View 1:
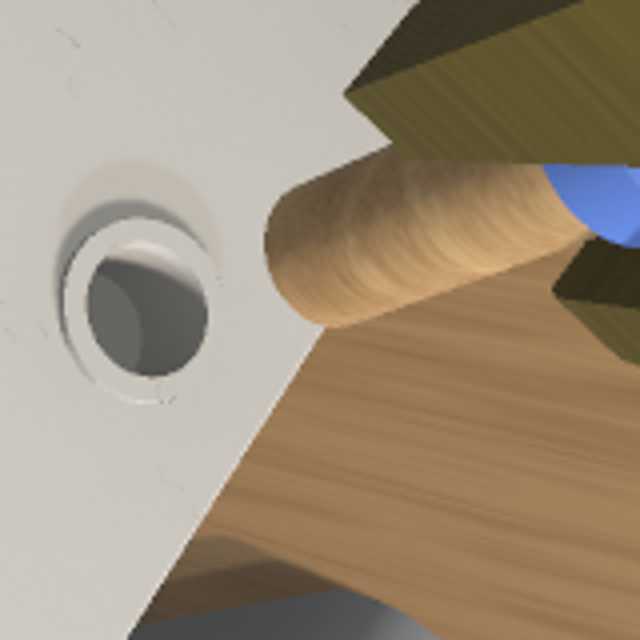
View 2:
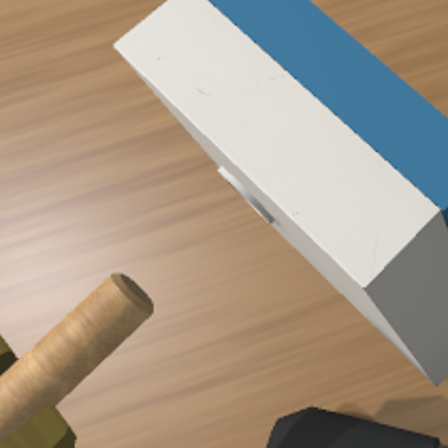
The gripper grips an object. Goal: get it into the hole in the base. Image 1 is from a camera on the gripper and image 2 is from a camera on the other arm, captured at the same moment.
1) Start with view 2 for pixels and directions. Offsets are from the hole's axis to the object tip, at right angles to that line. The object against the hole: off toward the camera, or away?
away
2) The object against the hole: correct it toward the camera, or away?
toward the camera
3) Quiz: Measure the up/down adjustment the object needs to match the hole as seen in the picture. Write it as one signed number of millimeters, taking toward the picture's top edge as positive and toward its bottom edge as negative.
-1.0 mm
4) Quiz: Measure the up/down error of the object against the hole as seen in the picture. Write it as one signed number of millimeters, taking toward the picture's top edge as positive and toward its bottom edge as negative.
+1.0 mm
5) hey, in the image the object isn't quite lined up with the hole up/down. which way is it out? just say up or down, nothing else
up
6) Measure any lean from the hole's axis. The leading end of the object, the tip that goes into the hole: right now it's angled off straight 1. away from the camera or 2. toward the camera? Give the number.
2
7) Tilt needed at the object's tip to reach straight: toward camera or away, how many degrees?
Away, 5°
